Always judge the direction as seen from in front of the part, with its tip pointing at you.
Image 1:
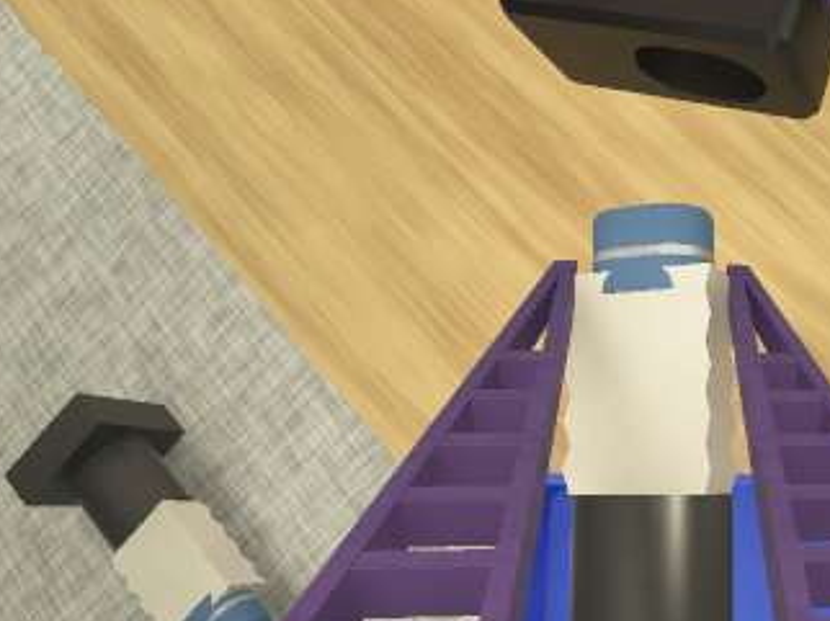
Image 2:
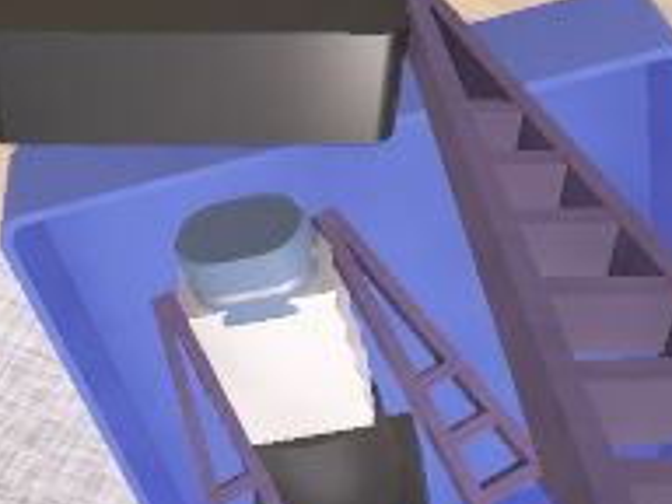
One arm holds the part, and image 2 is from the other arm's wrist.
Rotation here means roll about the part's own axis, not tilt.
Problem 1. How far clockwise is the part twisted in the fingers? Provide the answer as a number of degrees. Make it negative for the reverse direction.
23

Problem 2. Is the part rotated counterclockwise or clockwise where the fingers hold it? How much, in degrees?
Clockwise, 23°
